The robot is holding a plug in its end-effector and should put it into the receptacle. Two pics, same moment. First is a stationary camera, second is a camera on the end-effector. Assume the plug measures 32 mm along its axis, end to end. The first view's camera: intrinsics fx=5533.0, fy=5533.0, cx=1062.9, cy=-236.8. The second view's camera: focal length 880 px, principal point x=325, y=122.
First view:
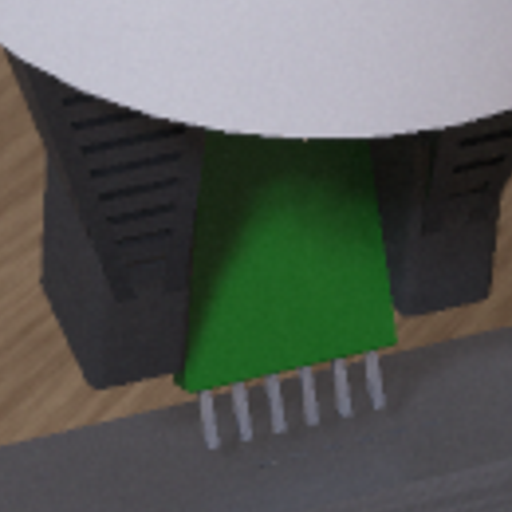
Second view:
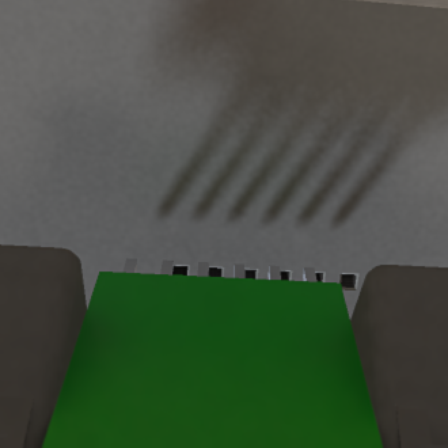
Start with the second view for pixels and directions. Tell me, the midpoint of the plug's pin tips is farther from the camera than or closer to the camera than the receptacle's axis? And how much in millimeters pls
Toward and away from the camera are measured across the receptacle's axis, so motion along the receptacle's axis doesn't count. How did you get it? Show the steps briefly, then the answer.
The second view: tip at x=221, y=267, receptacle at x=265, y=277
The first view: tip at x=295, y=426, receptacle at x=349, y=443
Let g be the gap along the axis, d the offset away from the second view's camera, and s the offset to the right in the second view
s ≈ -4.4 mm
In the second view it looks -1.4 mm out along the axis: 0.45 g + 0.89 d + 0.05 s = -1.4
In the first view it looks 2.4 mm out along the axis: 0.96 g - 0.24 d + 0.1 s = 2.4
Solving: g = 2.3 mm, d = -2.5 mm
So: 2.5 mm closer
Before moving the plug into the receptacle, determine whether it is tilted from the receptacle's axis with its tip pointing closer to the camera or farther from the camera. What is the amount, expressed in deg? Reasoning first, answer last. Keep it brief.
Tip at x=221, y=267
20 mm back along its center line: x=218, y=381
If it were straight, that would be at x=218, y=383
The difference has a component of 2.1 px closer to the camera
At about 11.18 px/mm, that's 2.1 / 11.18 = 0.2 mm
Its rear end leans asin(0.2 / 20) = 1° that way, so its tip points farther from the camera
So: 1° farther
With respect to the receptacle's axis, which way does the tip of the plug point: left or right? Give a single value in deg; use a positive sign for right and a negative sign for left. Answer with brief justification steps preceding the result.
Tip at x=221, y=267
20 mm back along its center line: x=218, y=381
If it were straight, that would be at x=218, y=383
The difference has a component of 0.2 px right
At about 12.96 px/mm, that's 0.2 / 12.96 = 0.0 mm
Its rear end leans asin(0.0 / 20) = 0° that way
So: 0
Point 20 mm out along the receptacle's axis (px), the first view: x=322, y=250
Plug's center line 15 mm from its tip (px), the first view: x=274, y=281
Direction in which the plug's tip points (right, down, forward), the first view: [0.12, 0.98, 0.16]
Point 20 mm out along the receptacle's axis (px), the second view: x=273, y=390
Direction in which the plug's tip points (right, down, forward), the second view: [-0.10, -0.28, 0.95]
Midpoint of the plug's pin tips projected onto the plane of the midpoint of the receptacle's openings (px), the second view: x=221, y=257
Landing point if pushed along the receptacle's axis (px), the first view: x=299, y=449
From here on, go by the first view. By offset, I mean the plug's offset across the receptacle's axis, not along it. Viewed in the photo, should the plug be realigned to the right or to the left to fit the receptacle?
Right
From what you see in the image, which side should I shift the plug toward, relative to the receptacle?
The right
